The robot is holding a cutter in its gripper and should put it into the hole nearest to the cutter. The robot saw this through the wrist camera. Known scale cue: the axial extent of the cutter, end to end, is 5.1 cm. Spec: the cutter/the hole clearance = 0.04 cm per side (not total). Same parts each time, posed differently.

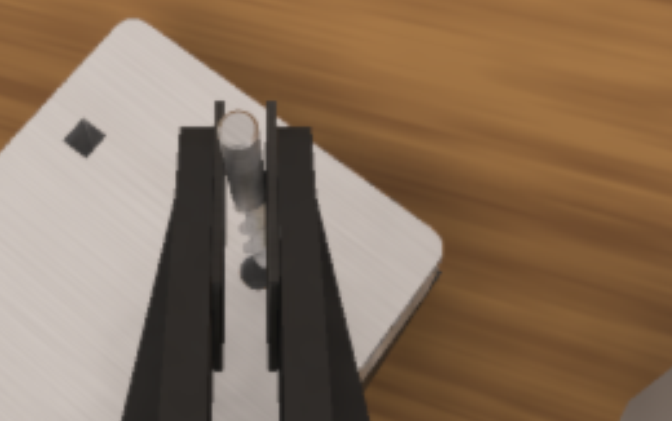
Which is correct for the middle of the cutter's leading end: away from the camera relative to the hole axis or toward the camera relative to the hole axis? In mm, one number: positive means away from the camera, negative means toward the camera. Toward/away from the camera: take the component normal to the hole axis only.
1
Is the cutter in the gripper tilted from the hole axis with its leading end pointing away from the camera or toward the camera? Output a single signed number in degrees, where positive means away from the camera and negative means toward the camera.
3

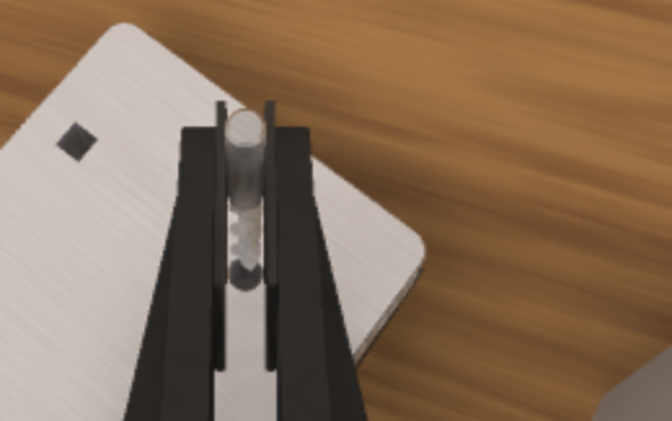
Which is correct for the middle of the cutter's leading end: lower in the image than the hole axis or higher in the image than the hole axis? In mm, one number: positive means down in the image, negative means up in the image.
0
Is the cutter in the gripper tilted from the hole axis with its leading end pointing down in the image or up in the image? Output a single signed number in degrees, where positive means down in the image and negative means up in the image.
0

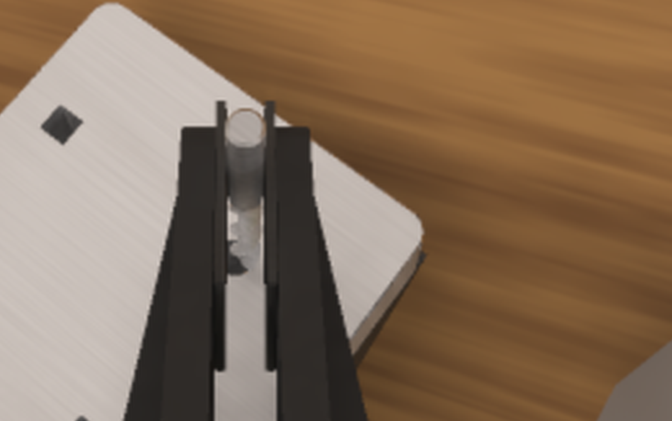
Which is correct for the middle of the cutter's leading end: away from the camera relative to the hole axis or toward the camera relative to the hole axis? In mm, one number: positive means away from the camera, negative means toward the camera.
0
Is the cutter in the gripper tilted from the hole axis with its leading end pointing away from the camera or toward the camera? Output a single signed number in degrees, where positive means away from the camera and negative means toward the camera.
2

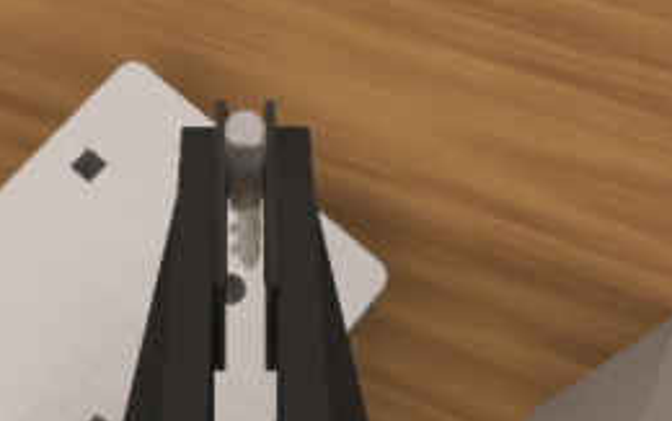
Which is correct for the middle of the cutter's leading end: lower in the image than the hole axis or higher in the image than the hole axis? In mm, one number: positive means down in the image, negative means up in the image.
4
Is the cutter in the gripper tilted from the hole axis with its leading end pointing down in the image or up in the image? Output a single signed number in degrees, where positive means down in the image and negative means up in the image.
0

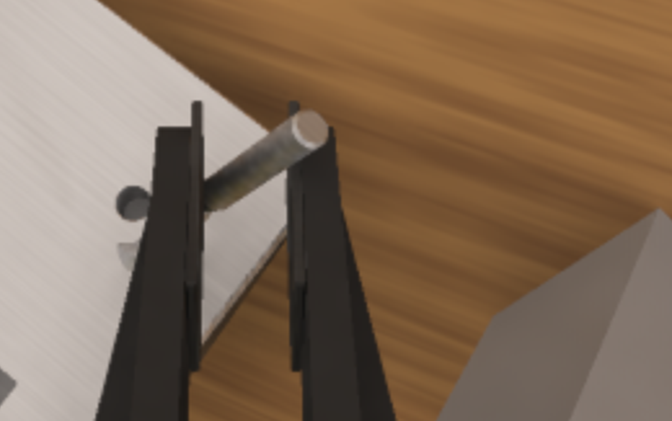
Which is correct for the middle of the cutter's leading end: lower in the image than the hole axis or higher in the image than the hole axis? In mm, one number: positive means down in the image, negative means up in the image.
8
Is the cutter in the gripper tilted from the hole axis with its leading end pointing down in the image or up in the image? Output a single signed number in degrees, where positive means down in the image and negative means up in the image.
9

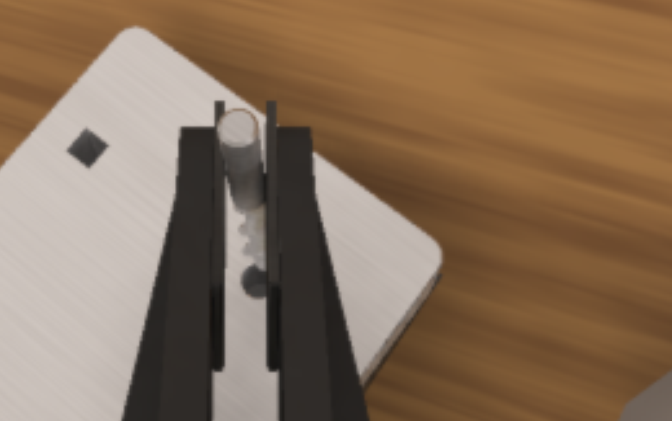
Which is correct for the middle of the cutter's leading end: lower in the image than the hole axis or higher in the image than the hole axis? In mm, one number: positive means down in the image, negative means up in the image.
-2
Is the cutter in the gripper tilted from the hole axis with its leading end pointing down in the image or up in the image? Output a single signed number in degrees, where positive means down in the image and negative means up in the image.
0
